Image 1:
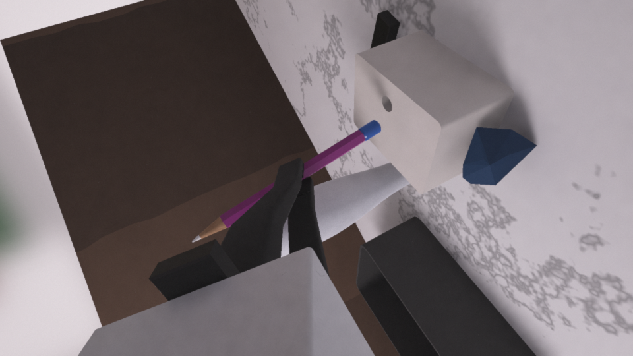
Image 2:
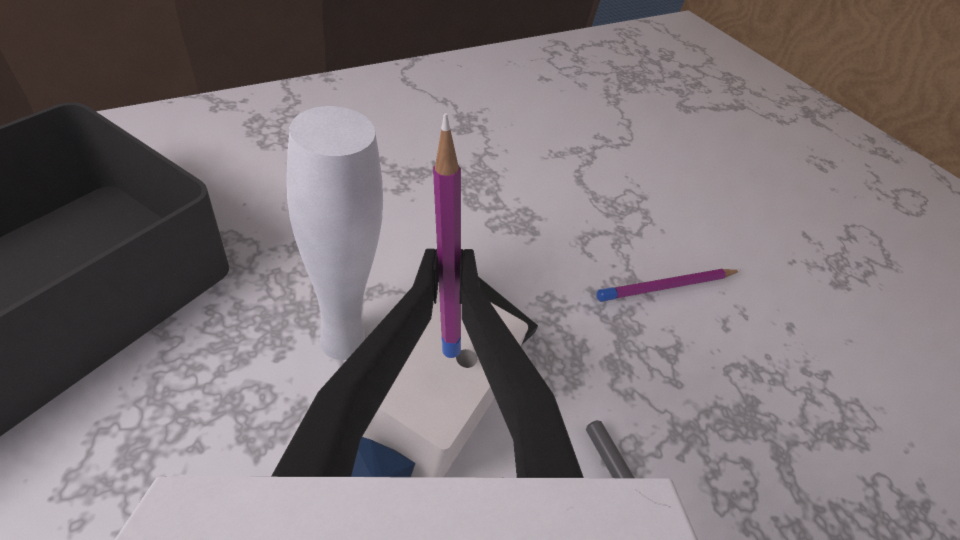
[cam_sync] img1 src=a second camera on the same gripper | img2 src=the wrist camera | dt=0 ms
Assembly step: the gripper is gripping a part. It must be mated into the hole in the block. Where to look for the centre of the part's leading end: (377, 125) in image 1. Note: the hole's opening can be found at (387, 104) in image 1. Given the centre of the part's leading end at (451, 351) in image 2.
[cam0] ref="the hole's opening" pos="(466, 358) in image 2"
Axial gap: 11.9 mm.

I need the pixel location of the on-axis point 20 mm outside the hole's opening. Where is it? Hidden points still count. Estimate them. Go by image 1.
(359, 115)
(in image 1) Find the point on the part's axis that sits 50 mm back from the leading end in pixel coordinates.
(309, 168)
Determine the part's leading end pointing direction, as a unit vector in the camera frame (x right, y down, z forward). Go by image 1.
[0.83, -0.53, 0.20]
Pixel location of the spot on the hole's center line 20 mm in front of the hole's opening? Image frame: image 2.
(473, 335)
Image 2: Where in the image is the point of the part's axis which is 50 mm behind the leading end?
(449, 282)
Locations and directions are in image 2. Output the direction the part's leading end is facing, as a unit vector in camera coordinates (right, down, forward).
[-0.03, 0.65, 0.76]
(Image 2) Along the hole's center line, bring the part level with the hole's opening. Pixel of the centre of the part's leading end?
(448, 364)
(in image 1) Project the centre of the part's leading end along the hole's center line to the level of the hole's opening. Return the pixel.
(393, 118)
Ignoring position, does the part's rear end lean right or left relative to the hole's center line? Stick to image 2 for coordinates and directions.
Left
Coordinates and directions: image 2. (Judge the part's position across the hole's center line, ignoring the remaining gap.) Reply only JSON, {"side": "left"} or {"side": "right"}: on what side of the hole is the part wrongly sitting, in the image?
{"side": "left"}
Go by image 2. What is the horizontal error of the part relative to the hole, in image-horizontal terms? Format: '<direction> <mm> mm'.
left 8 mm
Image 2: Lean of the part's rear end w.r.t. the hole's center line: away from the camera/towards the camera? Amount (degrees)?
Towards, 2°
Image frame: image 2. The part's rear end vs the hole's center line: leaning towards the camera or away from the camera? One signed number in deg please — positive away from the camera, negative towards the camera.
-2
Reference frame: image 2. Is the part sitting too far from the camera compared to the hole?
No
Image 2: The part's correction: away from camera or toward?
Away from the camera.
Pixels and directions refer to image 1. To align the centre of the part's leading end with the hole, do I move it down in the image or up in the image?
Up
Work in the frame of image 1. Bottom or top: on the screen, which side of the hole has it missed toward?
bottom
